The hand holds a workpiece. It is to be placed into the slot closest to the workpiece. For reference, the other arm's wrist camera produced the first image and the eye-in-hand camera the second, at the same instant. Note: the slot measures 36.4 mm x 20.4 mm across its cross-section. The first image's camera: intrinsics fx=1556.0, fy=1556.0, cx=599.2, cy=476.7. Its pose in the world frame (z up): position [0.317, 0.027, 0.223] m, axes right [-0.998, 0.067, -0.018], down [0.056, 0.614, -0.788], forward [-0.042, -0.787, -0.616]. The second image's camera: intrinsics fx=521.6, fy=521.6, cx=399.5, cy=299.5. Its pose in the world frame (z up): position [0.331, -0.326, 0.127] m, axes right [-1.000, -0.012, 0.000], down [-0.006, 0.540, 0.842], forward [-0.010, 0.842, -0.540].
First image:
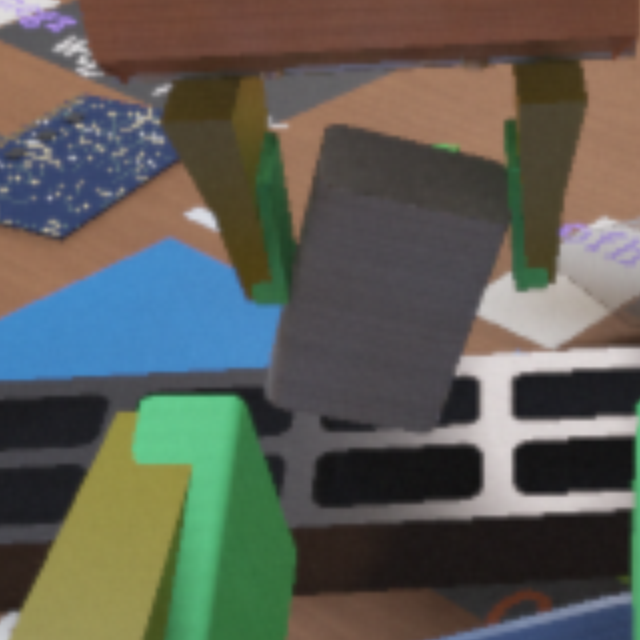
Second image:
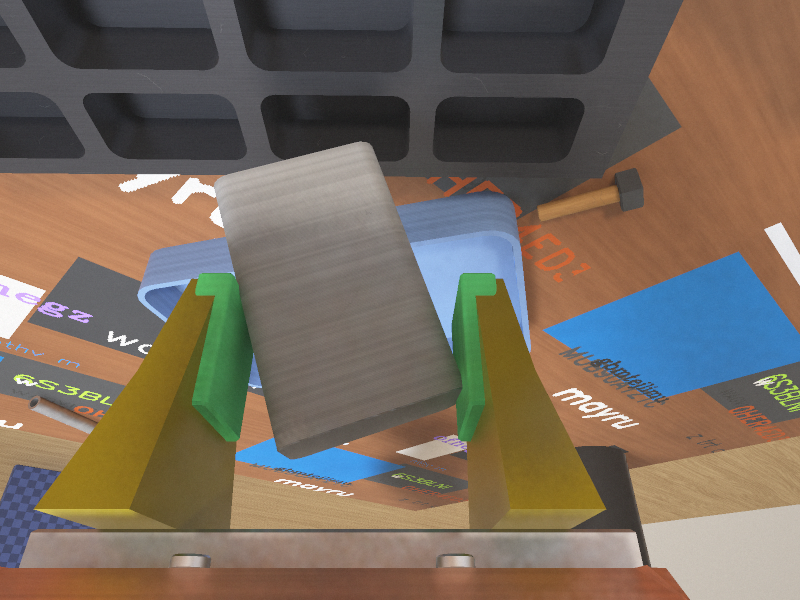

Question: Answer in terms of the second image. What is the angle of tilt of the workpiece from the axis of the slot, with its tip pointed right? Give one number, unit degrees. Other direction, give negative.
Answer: -20

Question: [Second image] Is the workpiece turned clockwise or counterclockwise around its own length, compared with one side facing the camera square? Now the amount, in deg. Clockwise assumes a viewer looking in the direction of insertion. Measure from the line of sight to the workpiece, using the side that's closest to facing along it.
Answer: Clockwise, 2°

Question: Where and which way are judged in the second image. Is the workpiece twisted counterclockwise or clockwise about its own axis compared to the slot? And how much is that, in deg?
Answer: Counterclockwise, 1°

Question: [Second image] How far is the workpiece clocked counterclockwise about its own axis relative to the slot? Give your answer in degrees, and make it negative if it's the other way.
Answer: 1

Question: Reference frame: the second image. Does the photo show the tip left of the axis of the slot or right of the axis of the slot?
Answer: Left

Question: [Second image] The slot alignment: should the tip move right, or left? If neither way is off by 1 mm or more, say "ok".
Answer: Right

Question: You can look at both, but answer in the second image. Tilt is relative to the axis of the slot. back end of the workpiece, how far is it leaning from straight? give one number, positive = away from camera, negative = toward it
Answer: +6°

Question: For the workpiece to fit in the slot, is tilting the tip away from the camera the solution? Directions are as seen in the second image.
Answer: Yes

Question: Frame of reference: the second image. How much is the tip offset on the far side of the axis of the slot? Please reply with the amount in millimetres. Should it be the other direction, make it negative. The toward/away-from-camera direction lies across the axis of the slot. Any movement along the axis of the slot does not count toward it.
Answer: -0.8

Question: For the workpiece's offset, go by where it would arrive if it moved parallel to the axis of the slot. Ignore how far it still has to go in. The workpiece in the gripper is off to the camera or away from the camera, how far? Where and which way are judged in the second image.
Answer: To the camera, 0.8 mm.
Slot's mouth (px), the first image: (398, 474)
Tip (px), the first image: (353, 388)
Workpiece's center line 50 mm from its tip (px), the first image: (409, 202)
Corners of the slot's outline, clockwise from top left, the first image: (316, 450), (483, 441), (483, 499), (309, 509)
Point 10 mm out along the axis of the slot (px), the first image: (393, 437)
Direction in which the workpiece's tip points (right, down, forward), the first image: [-0.32, 0.65, 0.70]
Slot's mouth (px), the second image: (337, 130)
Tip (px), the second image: (299, 184)
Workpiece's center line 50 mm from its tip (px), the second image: (364, 390)
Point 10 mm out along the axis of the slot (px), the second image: (335, 157)
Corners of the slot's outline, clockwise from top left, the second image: (256, 94), (410, 96), (408, 161), (273, 160)
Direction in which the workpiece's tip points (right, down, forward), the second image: [-0.32, -0.88, 0.35]
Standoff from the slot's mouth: 21.3 mm
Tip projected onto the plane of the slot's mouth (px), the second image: (308, 122)
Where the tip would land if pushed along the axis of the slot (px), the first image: (365, 470)
